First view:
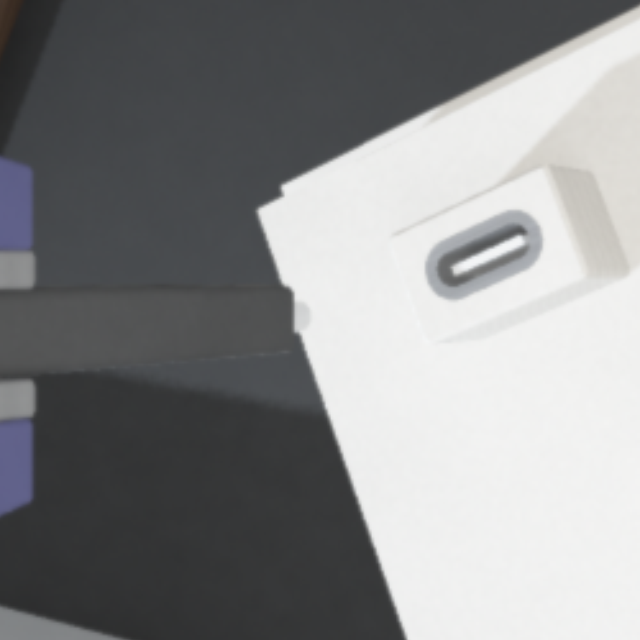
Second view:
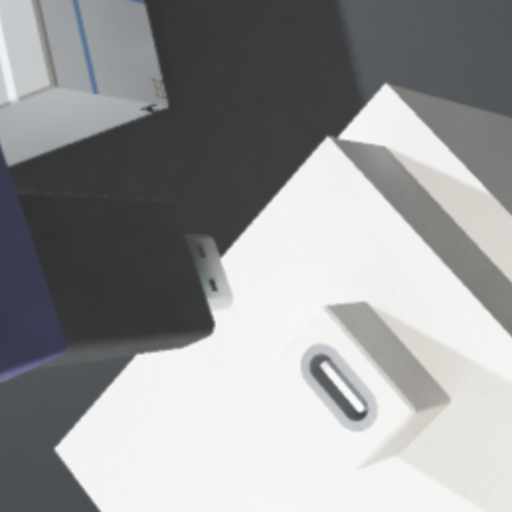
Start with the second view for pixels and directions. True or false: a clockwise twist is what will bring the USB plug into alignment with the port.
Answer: False
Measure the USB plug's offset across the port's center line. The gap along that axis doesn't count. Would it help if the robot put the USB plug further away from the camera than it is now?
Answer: No
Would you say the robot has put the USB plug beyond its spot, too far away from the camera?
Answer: Yes
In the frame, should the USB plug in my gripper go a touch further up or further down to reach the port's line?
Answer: down
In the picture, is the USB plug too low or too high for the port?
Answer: It's too high in the picture.
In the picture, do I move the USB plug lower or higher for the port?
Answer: Move it lower in the picture.
